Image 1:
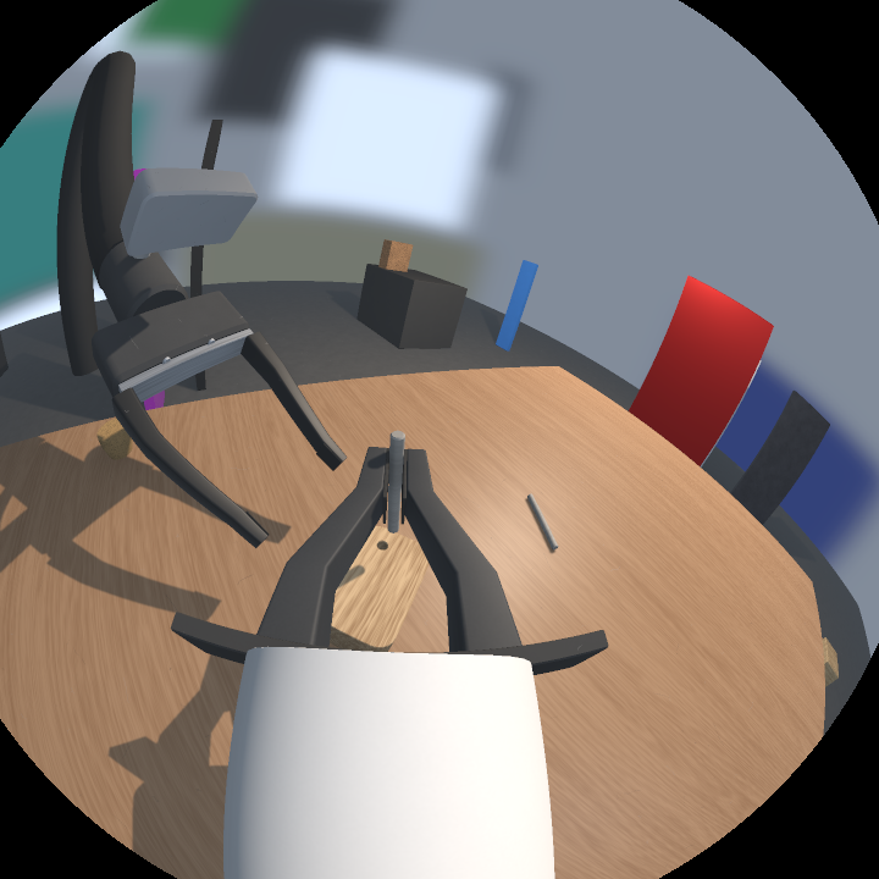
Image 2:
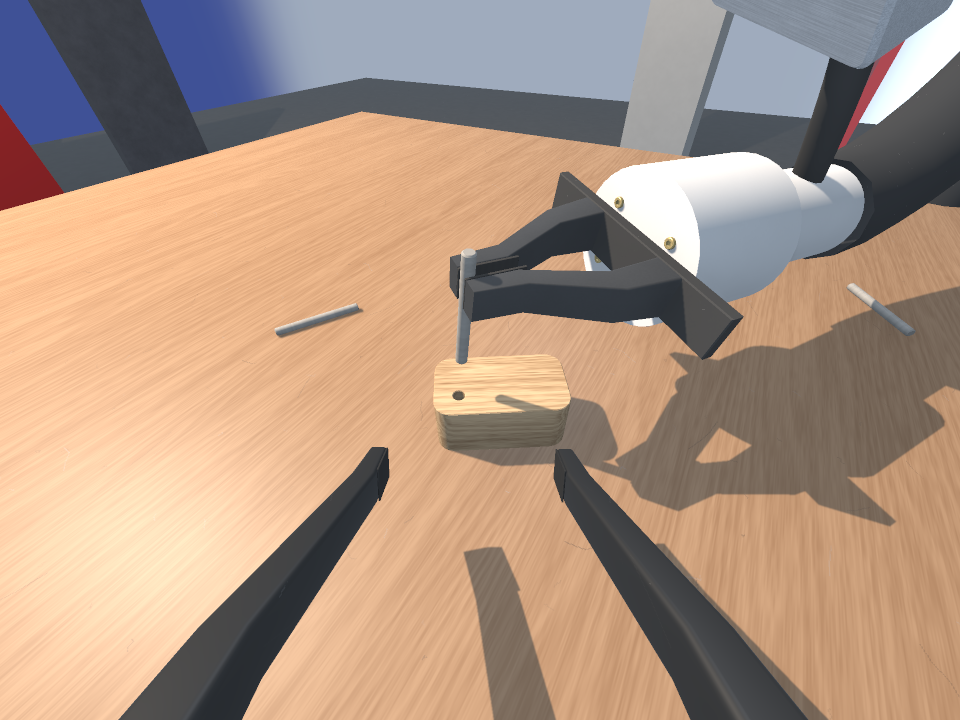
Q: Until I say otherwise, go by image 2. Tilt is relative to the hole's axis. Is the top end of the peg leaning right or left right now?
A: Right
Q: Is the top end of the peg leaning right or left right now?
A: Right
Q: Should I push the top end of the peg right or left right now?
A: Left
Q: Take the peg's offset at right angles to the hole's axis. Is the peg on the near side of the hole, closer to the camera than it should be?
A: No
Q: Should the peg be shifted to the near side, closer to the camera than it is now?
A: Yes
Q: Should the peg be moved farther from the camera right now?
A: No
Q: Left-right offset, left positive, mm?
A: -2.3 mm
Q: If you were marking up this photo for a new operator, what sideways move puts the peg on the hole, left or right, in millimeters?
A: Left, 2.3 mm
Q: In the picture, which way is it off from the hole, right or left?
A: right
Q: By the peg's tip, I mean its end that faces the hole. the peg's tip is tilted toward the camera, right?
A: no
